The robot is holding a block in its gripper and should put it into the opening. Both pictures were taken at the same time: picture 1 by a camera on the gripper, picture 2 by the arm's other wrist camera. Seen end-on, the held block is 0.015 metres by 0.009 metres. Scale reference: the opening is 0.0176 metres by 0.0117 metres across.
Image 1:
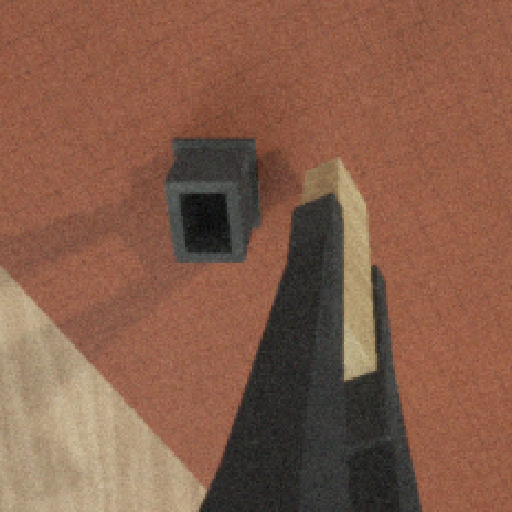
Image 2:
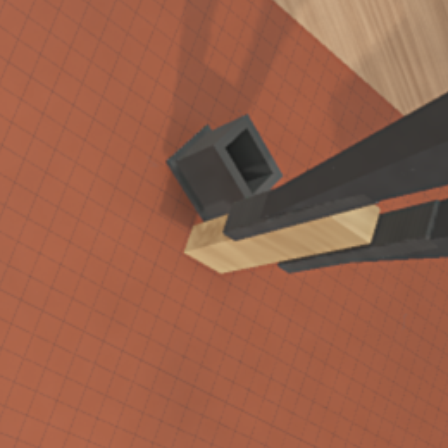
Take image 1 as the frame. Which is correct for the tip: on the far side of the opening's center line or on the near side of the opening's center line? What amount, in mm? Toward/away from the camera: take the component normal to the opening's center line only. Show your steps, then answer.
Image 1: tip at x=336, y=186, opening at x=205, y=223
Image 2: tip at x=205, y=250, opening at x=249, y=160
Let g be the gap along the axis, d the offset away from image 1's camera, and s the offset to the right in image 1
s ≈ 29.9 mm
In image 1 it looks -18.0 mm out along the axis: 0.57 g + 0.81 d - 0.13 s = -18.0
In image 2 it looks -19.0 mm out along the axis: 0.71 g - 0.08 d - 0.7 s = -19.0
Solving: g = 0.7 mm, d = -17.9 mm
So: 17.9 mm to the near side

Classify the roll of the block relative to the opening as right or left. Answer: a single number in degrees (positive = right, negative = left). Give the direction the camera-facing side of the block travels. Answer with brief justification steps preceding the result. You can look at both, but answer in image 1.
Across its tip, its midline runs from x=322, y=192 to x=349, y=180
Matched to the opening, that would run from x=321, y=186 to x=351, y=186
So it's rolled about 27° left
So: -27

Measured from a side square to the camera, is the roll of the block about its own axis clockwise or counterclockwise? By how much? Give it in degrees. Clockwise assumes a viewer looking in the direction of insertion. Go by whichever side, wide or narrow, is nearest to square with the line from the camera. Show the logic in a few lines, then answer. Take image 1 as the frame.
Across its tip, its midline runs from x=322, y=192 to x=349, y=180
Square to the camera, that would run from x=321, y=186 to x=351, y=186
So it's rolled about 27° counterclockwise
So: 27 degrees counterclockwise

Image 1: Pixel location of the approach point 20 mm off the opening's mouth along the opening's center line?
x=188, y=272

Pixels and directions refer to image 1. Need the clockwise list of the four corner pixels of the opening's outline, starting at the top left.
x=178, y=193, x=225, y=193, x=231, y=252, x=186, y=252

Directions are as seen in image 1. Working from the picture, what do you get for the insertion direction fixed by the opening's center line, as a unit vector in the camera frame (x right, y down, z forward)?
[0.00, -0.47, 0.88]

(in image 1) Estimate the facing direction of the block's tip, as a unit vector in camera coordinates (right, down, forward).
[0.00, -0.51, 0.86]

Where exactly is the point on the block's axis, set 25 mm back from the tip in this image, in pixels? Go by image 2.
x=264, y=234

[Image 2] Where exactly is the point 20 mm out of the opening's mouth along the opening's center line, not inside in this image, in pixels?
x=299, y=142

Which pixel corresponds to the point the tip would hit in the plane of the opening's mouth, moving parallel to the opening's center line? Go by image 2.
x=204, y=250

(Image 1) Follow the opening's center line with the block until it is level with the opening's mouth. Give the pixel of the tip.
x=336, y=185

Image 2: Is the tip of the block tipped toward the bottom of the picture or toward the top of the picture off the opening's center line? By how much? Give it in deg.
2 degrees down

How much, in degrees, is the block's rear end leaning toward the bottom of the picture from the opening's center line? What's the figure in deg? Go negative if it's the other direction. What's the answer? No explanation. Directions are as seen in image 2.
-2
